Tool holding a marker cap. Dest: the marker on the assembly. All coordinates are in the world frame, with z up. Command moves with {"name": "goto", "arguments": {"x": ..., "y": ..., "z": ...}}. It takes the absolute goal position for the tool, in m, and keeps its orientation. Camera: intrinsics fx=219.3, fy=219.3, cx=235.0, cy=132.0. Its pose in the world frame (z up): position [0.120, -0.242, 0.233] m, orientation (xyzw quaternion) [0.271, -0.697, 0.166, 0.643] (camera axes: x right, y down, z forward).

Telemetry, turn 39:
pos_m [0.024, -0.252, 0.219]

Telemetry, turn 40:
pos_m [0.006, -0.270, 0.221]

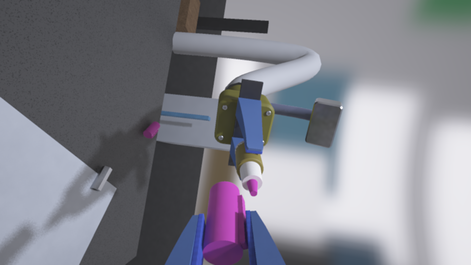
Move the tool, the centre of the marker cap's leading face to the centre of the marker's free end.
{"name": "goto", "arguments": {"x": 0.003, "y": -0.273, "z": 0.238}}
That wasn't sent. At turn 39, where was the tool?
[0.024, -0.252, 0.219]
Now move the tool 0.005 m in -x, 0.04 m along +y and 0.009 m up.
{"name": "goto", "arguments": {"x": 0.001, "y": -0.230, "z": 0.230}}
